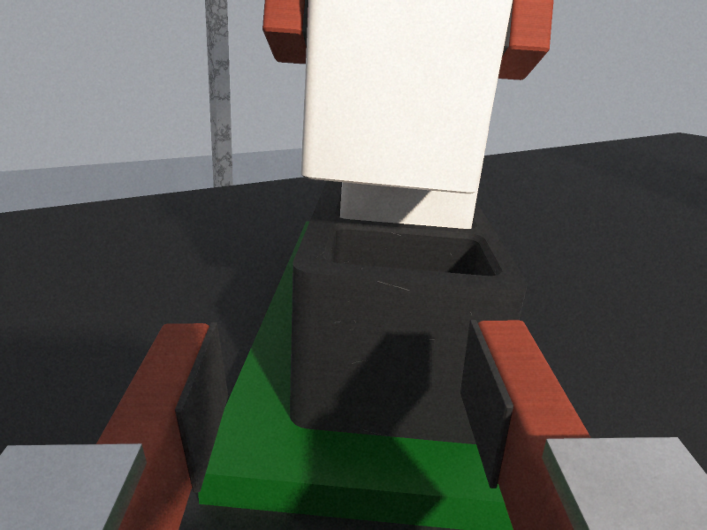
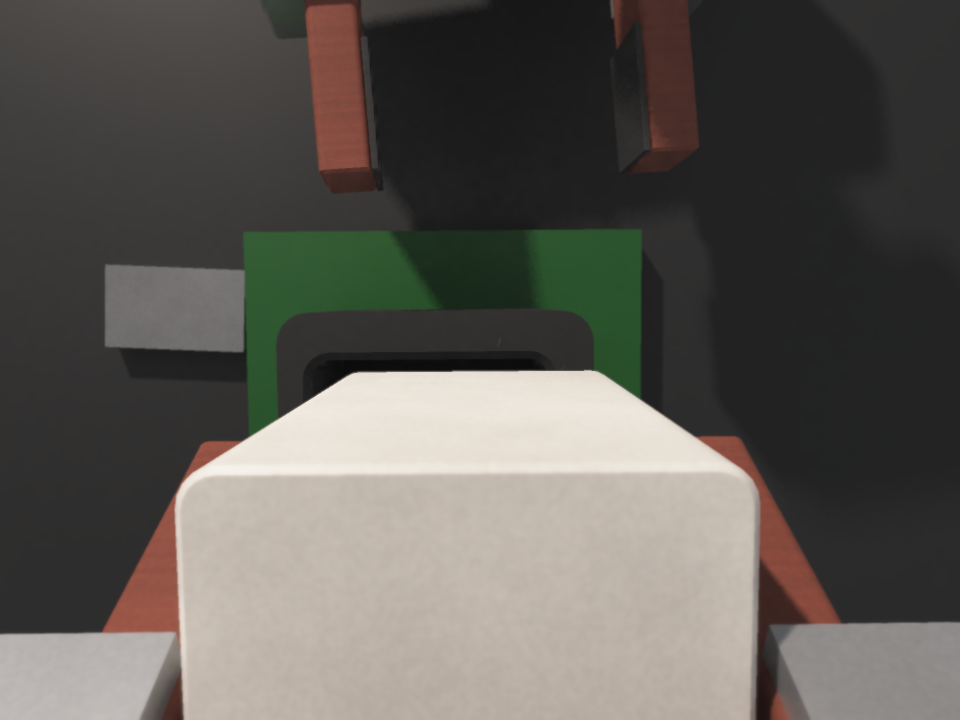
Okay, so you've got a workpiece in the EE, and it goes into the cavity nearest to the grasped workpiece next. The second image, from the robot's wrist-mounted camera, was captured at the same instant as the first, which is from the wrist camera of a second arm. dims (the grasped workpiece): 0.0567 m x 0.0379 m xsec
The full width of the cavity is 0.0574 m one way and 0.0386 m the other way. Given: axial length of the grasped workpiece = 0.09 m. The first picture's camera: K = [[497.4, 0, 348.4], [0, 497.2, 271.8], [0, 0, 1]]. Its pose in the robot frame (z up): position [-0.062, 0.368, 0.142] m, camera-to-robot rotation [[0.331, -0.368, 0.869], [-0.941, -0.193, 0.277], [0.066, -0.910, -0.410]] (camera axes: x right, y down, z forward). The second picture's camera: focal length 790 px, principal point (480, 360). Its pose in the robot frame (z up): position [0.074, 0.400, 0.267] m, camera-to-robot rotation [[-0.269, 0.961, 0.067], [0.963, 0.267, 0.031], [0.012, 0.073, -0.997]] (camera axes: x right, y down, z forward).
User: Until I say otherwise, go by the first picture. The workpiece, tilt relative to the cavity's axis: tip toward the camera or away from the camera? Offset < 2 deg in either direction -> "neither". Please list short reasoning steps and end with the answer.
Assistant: If it were straight, the workpiece would be seen about 77° from end-on
It's seen about 78° from end-on
Its back end leans 78 - 77 = 1° away from the camera, so its tip points toward the camera
So: neither

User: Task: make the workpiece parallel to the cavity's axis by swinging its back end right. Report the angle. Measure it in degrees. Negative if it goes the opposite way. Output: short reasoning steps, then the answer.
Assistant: Tip at (387, 174)
50 mm back along its center line: (405, 14)
If it were straight, that would be at (403, 13)
The difference has a component of 2.3 px right
At about 3.24 px/mm, that's 2.3 / 3.24 = 0.7 mm
Its back end leans asin(0.7 / 50) = 1° that way, so its tip points left
So: -1

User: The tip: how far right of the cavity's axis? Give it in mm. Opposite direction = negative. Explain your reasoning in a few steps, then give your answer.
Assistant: Tip at (387, 174), cavity at (409, 246)
Gap along the axis ≈ 26.2 mm
Pushed straight in, it lands at (380, 243)
Its miss has a component of 29.2 px left
Scale that way ≈ 2.71 px/mm
Offset = 29.2 / 2.71 = 10.8 mm
So: -10.8

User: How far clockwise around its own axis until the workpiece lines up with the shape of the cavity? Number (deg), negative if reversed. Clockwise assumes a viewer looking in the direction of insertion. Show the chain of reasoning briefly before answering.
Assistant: Across its tip, its midline runs from (309, 166) to (466, 181)
Matched to the cavity, that would run from (309, 166) to (466, 181)
So it's rolled about 0°
So: 0
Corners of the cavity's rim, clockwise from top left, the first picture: (336, 223), (478, 235), (498, 274), (327, 260)
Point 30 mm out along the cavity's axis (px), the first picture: (419, 165)
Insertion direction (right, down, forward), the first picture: [-0.07, 0.91, 0.41]
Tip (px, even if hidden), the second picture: (475, 460)
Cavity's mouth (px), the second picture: (430, 439)
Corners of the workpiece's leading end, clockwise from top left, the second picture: (342, 375), (607, 373), (606, 544), (346, 545)
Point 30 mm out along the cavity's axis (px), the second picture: (423, 464)
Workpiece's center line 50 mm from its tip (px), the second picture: (473, 533)
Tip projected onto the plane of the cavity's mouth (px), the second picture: (475, 439)
